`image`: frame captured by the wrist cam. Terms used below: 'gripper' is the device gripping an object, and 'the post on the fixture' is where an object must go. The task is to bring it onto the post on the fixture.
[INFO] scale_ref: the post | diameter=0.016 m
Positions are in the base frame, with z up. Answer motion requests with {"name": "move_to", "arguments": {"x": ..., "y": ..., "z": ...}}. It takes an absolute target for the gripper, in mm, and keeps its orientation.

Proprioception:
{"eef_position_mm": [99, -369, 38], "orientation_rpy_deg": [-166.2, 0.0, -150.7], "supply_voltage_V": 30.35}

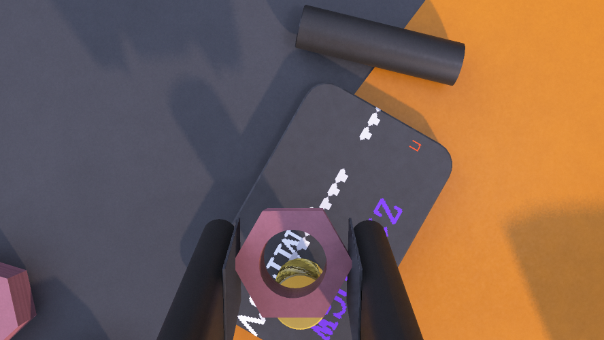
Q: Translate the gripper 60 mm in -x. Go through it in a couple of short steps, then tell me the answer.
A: Now at [99, -369, 38]
Move by [-60, 0, 0]
x: 99 - 60 = 39
y: -369 + 0 = -369
z: 38 + 0 = 38
Answer: {"name": "move_to", "arguments": {"x": 39, "y": -369, "z": 38}}
